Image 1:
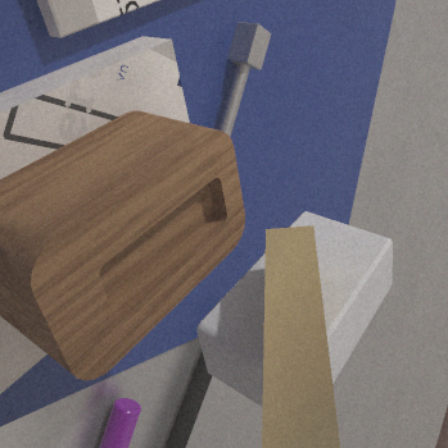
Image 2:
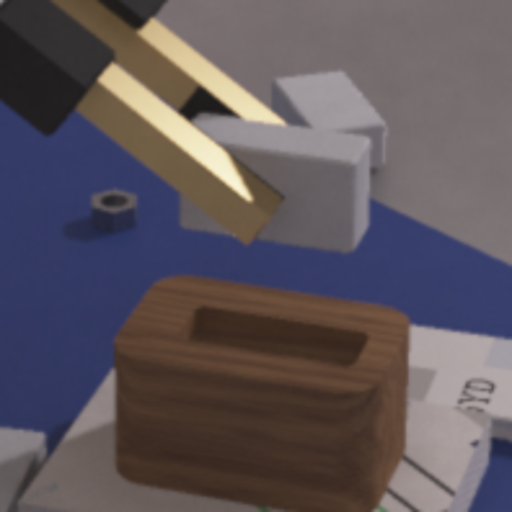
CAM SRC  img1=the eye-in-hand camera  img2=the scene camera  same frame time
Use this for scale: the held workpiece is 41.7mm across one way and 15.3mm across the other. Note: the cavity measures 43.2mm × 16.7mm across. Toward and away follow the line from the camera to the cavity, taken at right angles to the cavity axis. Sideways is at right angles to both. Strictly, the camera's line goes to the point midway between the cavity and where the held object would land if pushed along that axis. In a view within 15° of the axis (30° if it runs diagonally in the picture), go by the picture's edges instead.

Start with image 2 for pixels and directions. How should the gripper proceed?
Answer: It's lined up and straight, so slide it straight in.

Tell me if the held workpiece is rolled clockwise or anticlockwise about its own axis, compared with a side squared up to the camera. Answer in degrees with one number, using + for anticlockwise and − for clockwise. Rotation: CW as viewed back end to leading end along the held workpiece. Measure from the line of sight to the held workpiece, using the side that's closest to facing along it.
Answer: -17
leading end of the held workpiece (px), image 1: [260, 283]
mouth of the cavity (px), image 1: [172, 241]
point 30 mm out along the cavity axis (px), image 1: [264, 282]
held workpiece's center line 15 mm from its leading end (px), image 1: [317, 309]
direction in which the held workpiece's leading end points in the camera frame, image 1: [-0.81, -0.20, 0.55]
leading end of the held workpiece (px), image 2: [273, 227]
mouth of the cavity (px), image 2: [273, 335]
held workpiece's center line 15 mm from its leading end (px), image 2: [274, 169]
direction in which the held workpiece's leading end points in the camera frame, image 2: [-0.01, 0.91, 0.41]
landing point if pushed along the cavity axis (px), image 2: [272, 336]
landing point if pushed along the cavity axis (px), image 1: [172, 243]

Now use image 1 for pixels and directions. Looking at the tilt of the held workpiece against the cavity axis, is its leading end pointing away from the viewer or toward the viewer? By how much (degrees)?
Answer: 0°
